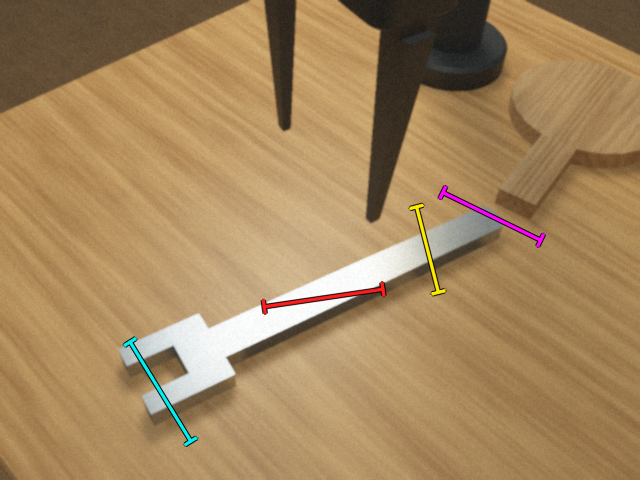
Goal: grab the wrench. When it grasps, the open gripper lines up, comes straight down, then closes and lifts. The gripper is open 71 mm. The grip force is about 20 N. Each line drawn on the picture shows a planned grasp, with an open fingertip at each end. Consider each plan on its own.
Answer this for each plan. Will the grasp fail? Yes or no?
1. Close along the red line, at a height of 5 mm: Yes
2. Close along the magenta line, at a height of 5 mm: Yes
